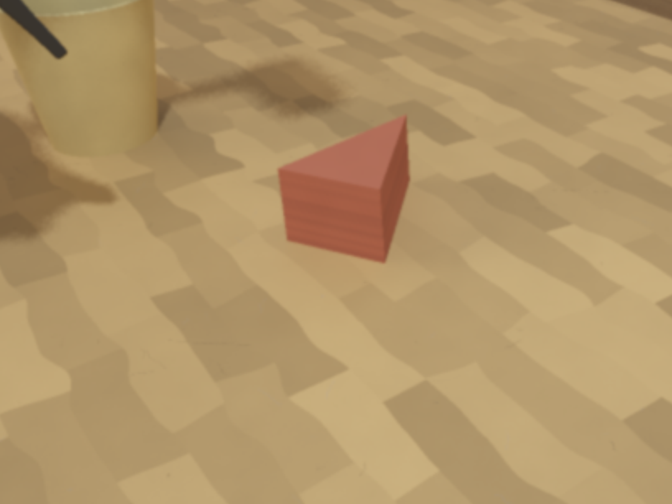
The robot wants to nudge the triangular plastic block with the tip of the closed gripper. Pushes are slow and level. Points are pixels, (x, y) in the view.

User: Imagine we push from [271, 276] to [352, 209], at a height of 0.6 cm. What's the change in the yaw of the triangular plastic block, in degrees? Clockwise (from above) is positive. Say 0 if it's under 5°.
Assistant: 30
